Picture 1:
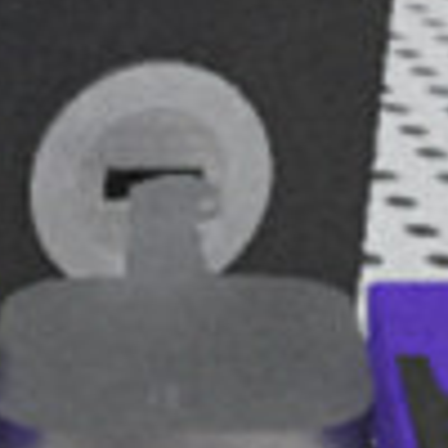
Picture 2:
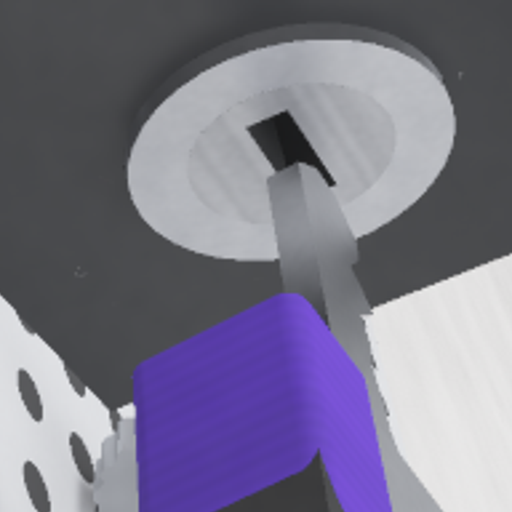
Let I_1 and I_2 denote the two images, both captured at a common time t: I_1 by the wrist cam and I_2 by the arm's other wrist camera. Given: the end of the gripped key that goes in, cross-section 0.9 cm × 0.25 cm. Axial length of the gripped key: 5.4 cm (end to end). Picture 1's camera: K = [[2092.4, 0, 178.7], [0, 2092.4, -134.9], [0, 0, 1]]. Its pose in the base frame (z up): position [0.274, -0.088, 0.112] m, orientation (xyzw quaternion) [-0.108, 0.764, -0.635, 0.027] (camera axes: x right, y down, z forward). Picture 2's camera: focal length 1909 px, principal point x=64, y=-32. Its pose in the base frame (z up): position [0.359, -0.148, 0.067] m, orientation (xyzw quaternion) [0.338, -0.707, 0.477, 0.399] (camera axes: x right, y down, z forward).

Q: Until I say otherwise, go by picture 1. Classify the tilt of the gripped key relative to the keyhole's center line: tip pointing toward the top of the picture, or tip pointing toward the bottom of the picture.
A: Down
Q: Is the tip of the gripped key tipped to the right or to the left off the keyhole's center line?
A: Right
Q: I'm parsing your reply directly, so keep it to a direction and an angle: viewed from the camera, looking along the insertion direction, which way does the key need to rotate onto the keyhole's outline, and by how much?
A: clockwise 5.4°
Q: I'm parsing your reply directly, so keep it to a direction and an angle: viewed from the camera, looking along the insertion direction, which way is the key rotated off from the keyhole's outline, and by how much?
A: counterclockwise 5.4°
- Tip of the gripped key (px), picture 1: x=179, y=188
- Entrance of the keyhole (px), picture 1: x=153, y=183
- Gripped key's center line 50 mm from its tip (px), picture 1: x=179, y=430
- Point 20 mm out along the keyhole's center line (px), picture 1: x=216, y=266
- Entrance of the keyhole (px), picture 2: x=291, y=156
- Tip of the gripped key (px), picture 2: x=309, y=189
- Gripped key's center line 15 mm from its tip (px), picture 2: x=336, y=326
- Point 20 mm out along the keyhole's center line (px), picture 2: x=359, y=395
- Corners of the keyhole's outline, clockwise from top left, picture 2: x=244, y=127, x=287, y=108, x=337, y=184, x=296, y=201
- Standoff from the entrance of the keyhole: 2 mm
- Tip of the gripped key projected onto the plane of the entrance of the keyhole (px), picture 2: x=304, y=170
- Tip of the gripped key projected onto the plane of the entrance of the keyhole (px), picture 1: x=173, y=181
